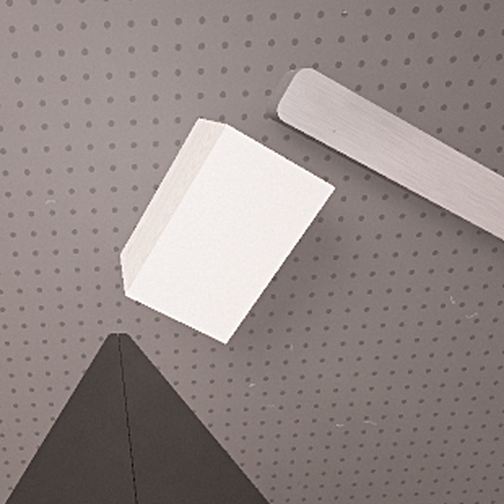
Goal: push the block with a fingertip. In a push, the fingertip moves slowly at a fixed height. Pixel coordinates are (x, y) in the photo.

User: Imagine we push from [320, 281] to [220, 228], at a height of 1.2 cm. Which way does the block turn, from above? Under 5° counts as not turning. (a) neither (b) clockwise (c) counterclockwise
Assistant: a
